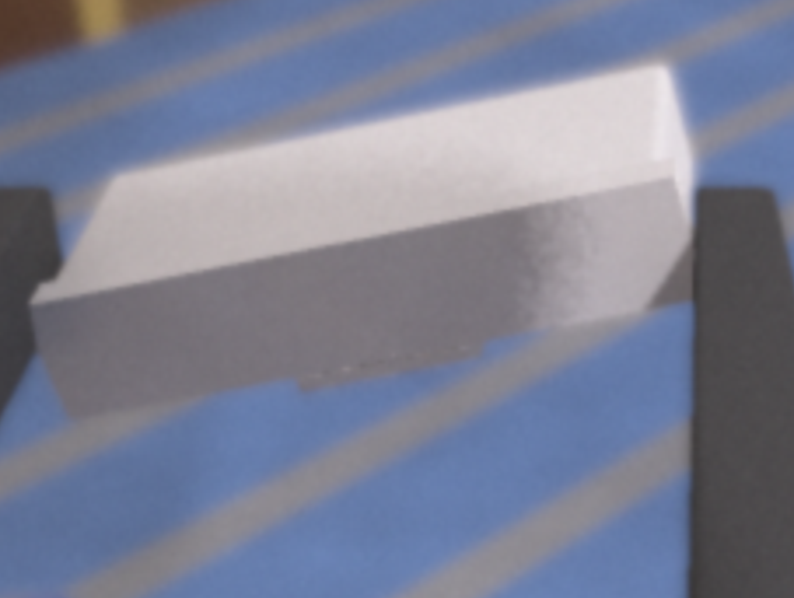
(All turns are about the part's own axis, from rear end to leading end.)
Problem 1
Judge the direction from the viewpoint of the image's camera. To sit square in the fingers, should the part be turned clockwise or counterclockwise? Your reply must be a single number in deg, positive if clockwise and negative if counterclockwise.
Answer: 13

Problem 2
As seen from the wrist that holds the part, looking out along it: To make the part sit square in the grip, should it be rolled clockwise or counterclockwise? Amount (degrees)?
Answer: clockwise, 13°

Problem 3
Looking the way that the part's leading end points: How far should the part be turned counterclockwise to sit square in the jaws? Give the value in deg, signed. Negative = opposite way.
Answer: -13

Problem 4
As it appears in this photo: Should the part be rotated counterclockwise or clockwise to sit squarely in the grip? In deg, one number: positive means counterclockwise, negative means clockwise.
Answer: -13
